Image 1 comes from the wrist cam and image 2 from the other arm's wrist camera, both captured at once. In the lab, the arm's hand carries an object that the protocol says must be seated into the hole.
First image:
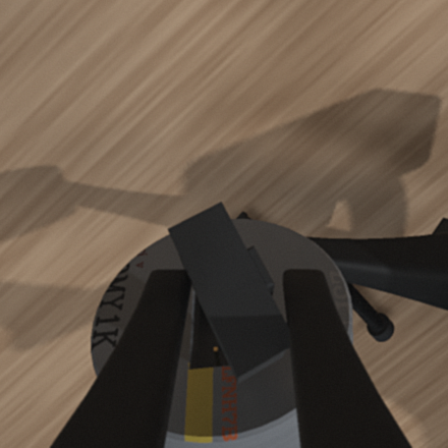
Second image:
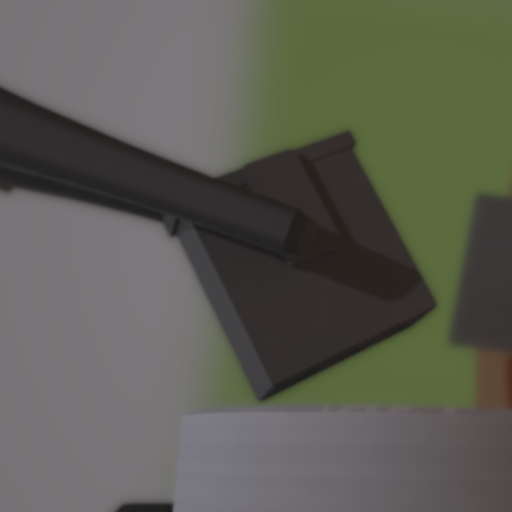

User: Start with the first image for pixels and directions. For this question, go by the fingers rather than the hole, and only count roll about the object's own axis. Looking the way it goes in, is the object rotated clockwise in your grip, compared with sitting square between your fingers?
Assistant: No

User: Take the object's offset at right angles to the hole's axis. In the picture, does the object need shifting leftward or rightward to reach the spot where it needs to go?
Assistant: It needs shifting leftward.

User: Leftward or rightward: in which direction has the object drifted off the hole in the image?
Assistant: Rightward

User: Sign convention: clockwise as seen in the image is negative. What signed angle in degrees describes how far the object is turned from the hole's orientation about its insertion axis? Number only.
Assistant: 24.7

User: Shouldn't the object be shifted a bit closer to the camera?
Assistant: No

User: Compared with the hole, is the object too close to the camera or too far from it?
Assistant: Too close

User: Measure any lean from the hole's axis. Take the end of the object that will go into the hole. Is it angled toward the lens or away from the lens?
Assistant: Away from the lens

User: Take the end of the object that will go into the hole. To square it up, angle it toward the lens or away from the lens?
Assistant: Toward the lens
